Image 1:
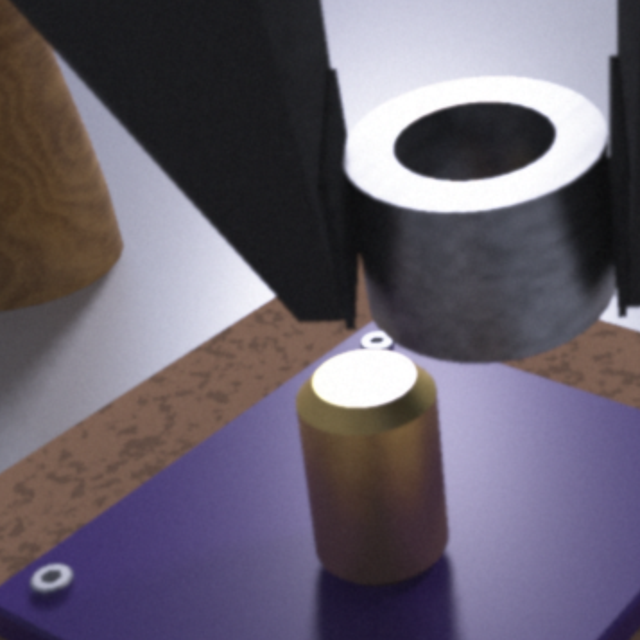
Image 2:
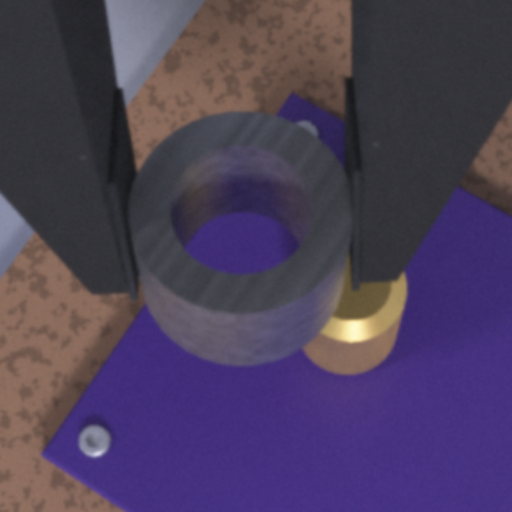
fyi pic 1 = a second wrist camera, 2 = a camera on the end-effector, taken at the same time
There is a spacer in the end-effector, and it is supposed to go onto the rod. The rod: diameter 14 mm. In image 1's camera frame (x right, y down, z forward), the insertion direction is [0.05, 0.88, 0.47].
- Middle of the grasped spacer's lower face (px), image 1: x=492, y=289
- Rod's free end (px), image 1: x=364, y=377
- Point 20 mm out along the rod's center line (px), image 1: x=344, y=193
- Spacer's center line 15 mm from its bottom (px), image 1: x=476, y=153
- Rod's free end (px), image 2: x=351, y=282
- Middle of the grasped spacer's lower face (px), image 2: x=242, y=270
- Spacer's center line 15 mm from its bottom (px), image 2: x=241, y=214
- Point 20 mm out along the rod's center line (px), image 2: x=357, y=227
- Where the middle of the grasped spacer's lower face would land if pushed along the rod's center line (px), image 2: x=246, y=292
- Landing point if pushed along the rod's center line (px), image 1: x=497, y=367
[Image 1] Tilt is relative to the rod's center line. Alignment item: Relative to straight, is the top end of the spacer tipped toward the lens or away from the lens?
The top end is tipped 5° toward the lens.
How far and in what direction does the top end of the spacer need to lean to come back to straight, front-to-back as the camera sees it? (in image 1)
5° away from the camera
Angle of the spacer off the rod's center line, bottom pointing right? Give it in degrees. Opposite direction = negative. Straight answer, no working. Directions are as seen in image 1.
3
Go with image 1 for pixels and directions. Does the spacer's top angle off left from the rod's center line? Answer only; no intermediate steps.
Yes
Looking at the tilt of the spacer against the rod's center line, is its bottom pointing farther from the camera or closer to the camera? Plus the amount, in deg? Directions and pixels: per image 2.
Closer, 5 degrees
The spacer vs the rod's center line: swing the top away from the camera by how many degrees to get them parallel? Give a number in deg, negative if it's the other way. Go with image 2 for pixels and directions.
-5
